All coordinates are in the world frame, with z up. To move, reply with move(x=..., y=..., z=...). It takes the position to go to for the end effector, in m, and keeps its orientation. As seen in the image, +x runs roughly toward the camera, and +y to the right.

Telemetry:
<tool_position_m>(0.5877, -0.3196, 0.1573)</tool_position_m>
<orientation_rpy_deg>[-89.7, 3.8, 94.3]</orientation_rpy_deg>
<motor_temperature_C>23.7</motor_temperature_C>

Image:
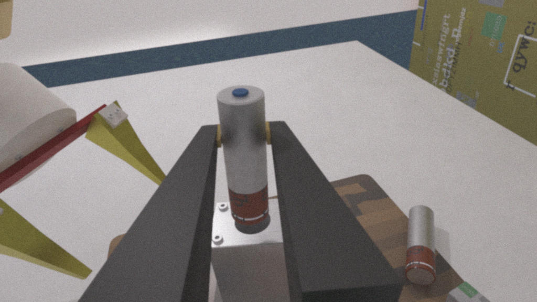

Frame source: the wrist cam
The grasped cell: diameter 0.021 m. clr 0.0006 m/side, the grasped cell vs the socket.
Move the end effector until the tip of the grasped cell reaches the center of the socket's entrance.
move(x=0.5781, y=-0.3207, z=0.1408)
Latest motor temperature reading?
23.7 C
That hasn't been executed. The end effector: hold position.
move(x=0.5877, y=-0.3196, z=0.1573)
